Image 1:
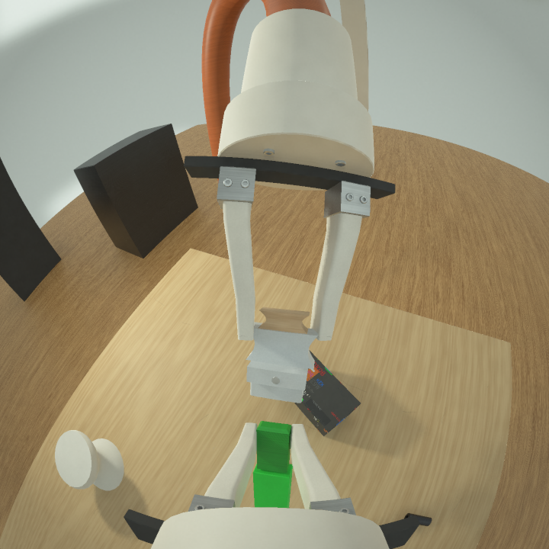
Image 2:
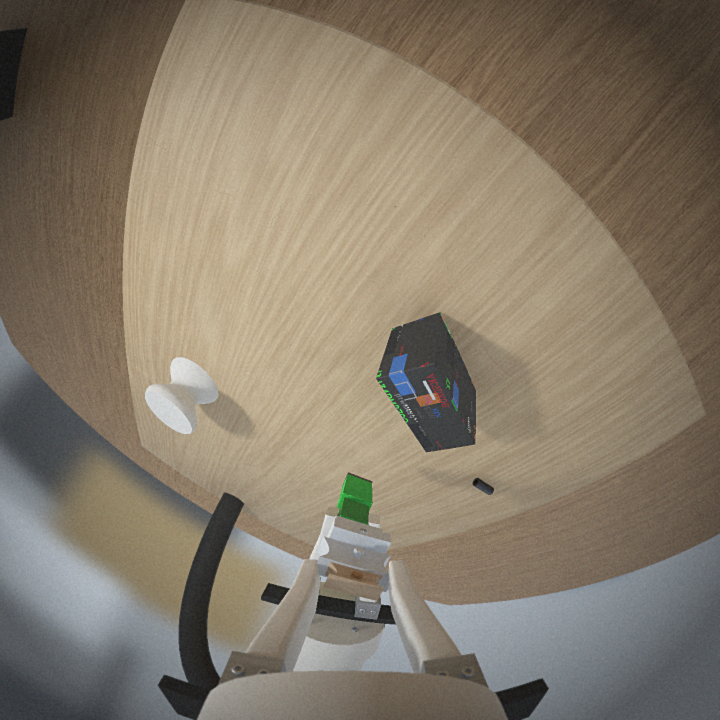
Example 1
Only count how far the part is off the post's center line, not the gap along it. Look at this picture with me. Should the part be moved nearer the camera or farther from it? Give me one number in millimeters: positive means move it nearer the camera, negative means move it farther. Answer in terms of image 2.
-4.6 mm
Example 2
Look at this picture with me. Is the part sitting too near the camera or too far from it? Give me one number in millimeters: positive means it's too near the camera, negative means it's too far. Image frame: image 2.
+4.6 mm
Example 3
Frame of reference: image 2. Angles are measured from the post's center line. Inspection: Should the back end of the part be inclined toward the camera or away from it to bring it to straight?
The back end should be inclined 5° toward the camera.
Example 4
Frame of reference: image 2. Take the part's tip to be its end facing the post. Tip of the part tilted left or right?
Left
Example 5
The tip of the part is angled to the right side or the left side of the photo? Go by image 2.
It is angled to the left side.
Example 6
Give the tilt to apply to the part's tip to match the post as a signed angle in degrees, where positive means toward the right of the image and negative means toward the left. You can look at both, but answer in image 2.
+3°
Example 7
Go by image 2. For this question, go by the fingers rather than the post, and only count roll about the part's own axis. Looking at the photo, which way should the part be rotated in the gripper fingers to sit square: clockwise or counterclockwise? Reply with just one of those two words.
counterclockwise
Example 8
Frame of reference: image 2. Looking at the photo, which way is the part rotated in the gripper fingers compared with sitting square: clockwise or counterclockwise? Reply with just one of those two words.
clockwise
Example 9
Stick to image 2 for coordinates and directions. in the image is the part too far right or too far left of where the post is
too far right
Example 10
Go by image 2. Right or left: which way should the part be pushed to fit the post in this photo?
It should be pushed to the left.
